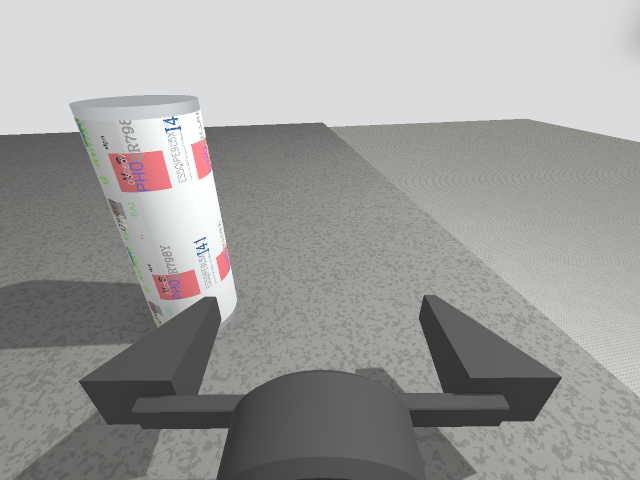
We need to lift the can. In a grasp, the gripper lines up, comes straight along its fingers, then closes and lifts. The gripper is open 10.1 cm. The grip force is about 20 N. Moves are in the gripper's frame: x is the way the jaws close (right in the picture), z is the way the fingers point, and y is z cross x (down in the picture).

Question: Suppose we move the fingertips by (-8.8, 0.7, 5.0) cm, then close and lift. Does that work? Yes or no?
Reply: Yes

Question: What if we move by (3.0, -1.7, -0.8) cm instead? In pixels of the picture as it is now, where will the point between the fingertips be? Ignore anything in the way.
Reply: (388, 291)

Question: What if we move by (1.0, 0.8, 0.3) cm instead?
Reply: (340, 315)

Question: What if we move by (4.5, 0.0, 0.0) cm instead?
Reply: (411, 306)

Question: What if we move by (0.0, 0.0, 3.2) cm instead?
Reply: (319, 269)
